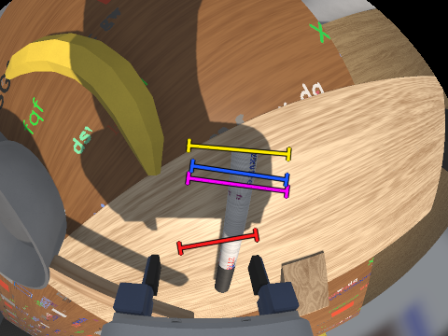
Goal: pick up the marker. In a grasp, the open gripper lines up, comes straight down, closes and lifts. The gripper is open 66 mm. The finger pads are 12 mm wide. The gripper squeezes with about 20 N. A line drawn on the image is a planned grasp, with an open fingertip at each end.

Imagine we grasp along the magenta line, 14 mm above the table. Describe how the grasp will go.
It slips out of the fingers as they lift.
